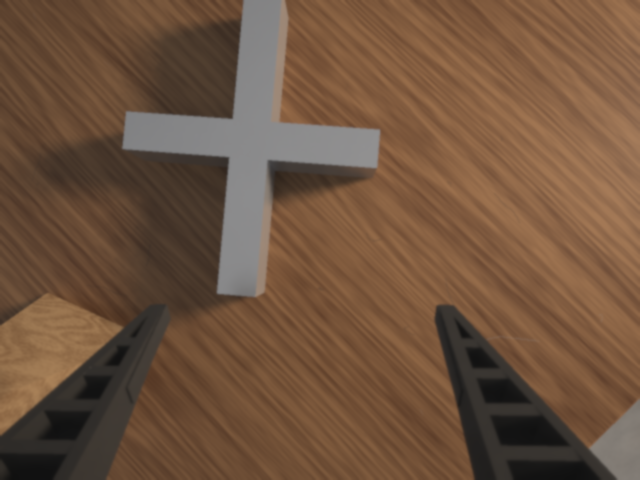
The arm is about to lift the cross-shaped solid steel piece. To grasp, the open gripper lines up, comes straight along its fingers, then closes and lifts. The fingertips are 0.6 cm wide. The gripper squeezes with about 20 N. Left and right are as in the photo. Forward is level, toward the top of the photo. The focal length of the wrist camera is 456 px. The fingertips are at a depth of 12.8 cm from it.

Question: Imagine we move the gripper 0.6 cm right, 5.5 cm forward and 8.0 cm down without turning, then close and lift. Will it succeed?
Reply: No
